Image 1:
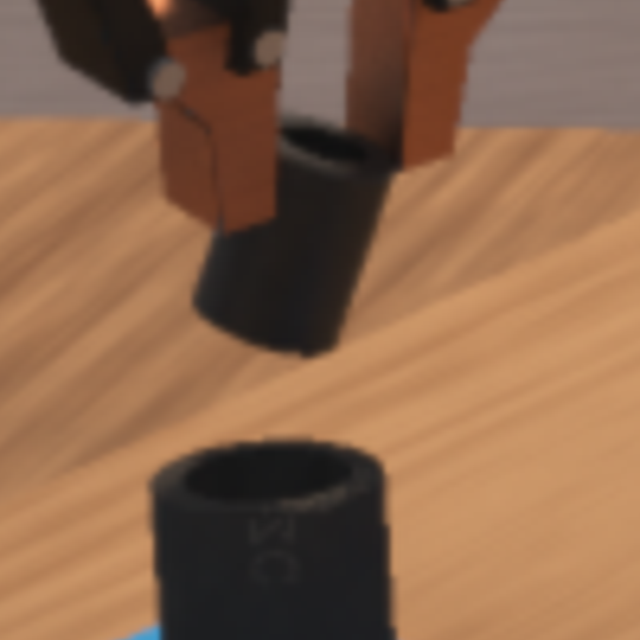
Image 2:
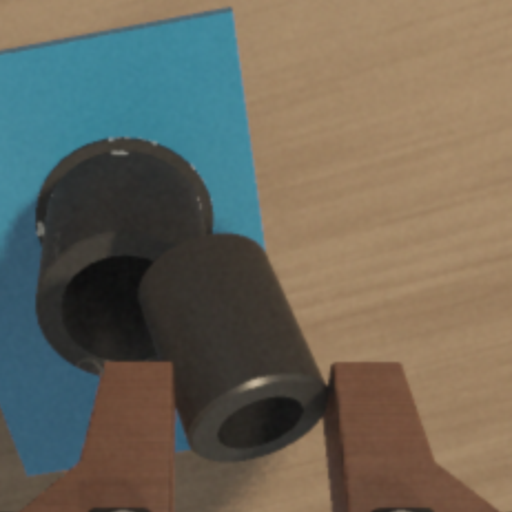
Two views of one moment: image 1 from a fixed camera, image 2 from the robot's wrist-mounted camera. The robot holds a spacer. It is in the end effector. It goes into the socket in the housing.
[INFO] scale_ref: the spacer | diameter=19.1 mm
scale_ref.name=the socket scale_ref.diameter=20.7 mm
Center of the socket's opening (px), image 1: (266, 475)
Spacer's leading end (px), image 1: (264, 321)
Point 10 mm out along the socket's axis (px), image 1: (261, 395)
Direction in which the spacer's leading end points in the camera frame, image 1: [-0.28, 0.91, 0.29]
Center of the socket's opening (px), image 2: (125, 311)
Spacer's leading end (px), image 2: (204, 282)
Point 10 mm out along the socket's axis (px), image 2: (125, 347)
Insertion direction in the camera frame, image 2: [-0.06, -0.63, 0.77]
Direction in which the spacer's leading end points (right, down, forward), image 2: [-0.29, -0.80, 0.53]
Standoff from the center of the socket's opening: 14.0 mm
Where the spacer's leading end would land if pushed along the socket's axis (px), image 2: (197, 232)
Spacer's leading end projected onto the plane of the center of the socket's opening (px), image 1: (271, 429)
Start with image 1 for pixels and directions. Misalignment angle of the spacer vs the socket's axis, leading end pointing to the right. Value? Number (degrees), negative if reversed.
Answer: -21
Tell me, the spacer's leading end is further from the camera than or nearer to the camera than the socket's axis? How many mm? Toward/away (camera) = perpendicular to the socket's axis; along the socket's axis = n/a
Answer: Further, 18.1 mm
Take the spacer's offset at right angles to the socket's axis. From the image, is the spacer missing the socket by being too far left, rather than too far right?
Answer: No
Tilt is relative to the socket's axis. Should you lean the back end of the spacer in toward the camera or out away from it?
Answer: away
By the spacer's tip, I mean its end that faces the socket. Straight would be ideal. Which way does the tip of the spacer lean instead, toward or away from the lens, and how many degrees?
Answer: Away from the lens, 6°
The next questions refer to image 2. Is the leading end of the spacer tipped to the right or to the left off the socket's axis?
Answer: Left
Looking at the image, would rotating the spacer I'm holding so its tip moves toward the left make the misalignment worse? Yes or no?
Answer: Yes
